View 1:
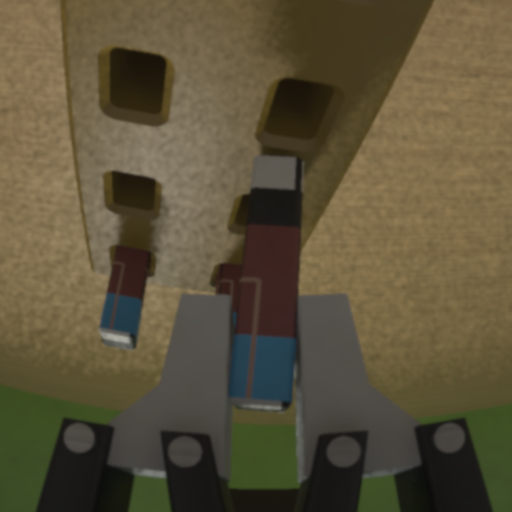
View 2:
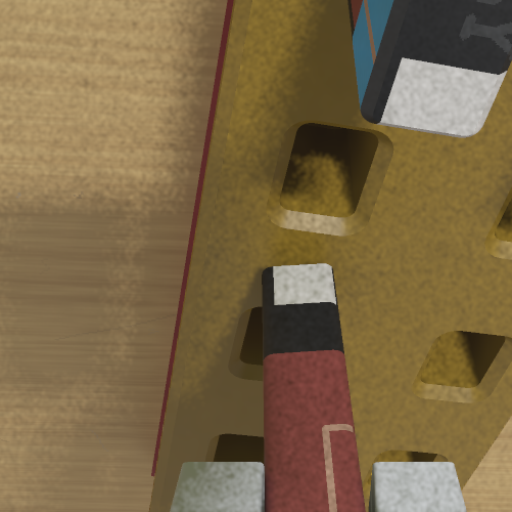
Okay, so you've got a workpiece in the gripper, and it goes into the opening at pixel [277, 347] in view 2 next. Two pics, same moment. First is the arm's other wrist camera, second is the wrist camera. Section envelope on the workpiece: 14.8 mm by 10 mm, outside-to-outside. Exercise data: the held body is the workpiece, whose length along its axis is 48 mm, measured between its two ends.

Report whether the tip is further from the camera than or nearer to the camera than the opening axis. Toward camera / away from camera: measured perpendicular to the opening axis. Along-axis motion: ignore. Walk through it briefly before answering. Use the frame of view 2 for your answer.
View 2: tip at [298, 299], opening at [277, 347]
View 1: tip at [278, 173], opening at [298, 117]
Let g be the gap along the axis, d the offset away from view 2's camera, and s the offset to the right in view 2
s ≈ 2.9 mm
In view 2 it looks -6.7 mm out along the axis: 0.81 g + 0.58 d - 0.01 s = -6.7
In view 1 it looks 11.5 mm out along the axis: 0.71 g - 0.7 d - 0.08 s = 11.5
Solving: g = 2.2 mm, d = -14.5 mm
So: Nearer

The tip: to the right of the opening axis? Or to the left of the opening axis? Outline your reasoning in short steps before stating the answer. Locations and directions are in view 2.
Tip at [298, 299], opening at [277, 347]
Gap along the axis ≈ 2.2 mm
Pushed straight in, it lands at [298, 287]
Its miss has a component of 19.3 px to the right
Scale that way ≈ 6.53 px/mm
Offset = 19.3 / 6.53 = 3.0 mm
So: Right

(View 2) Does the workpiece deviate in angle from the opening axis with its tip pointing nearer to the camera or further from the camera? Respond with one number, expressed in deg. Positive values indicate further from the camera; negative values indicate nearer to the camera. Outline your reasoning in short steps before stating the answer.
If it were straight, the workpiece would be seen about 51° from end-on
It's seen about 46° from end-on
Its rear end leans 51 - 46 = 5° nearer to the camera, so its tip points further from the camera
So: 5

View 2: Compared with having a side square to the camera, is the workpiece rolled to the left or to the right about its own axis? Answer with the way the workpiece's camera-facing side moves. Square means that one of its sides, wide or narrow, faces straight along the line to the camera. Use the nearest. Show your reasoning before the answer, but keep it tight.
Across its tip, its midline runs from [269, 300] to [326, 297]
Square to the camera, that would run from [269, 301] to [326, 296]
So it's rolled about 2° to the right
So: Right

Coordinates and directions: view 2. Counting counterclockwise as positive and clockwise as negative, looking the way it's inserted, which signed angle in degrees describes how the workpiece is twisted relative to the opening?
12°

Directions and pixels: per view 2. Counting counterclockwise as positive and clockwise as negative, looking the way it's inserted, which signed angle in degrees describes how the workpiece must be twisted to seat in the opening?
-12°

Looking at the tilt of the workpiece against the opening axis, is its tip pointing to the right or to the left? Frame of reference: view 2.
Left

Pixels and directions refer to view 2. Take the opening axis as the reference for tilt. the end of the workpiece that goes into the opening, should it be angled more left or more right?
right
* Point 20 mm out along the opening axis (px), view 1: [301, 205]
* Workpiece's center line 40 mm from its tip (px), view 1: [263, 366]
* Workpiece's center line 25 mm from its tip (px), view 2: [309, 459]
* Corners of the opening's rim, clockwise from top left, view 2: [252, 312], [321, 321], [301, 379], [237, 372]
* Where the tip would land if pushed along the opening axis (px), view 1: [278, 165]
